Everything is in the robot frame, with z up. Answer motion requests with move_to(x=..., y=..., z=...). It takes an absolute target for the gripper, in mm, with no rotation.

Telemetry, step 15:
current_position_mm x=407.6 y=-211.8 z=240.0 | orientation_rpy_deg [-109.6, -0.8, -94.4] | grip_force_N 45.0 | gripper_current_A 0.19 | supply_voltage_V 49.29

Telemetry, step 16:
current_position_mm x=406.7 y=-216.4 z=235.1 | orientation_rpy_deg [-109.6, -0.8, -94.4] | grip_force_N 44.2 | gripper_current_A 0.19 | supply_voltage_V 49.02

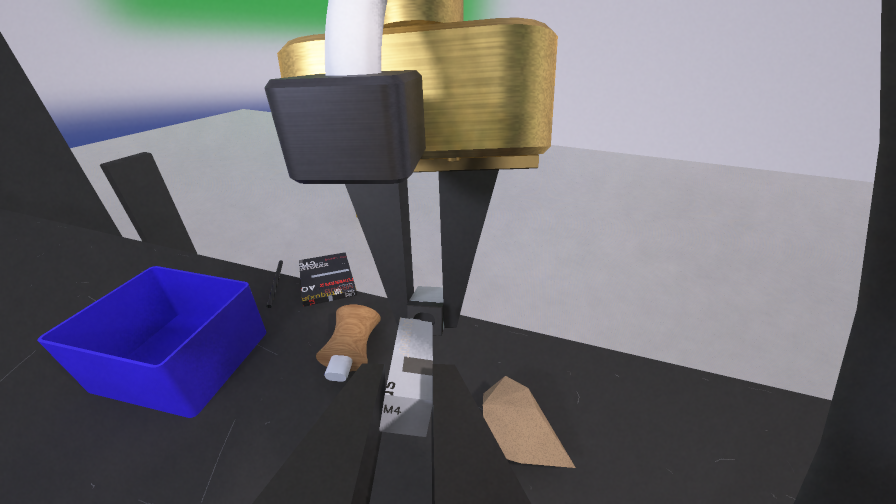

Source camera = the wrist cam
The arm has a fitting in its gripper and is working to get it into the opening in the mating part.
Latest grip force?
44.2 N
